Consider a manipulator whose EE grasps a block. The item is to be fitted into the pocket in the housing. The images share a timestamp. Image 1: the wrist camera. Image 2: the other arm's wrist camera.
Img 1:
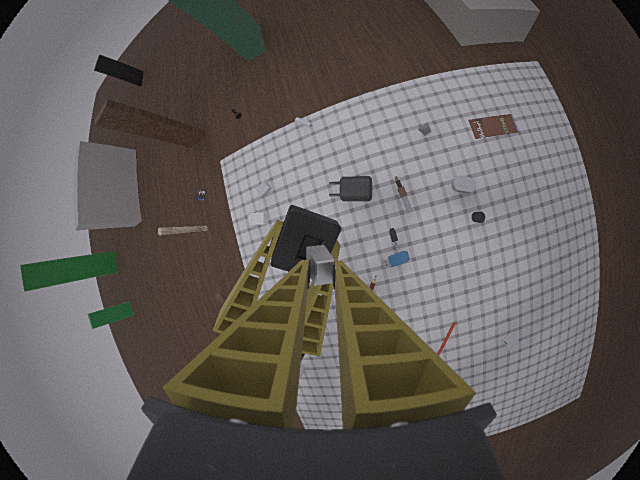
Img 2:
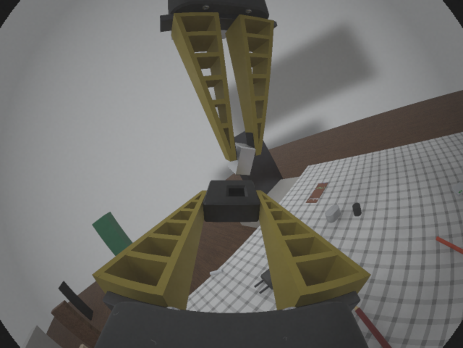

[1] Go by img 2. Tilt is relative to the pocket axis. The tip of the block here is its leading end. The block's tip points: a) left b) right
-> a
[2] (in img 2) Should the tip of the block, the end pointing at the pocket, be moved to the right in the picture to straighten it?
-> Yes
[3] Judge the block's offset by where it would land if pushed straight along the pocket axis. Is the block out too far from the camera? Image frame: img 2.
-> Yes
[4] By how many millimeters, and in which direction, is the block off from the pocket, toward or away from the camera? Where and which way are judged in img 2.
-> 3 mm away from the camera
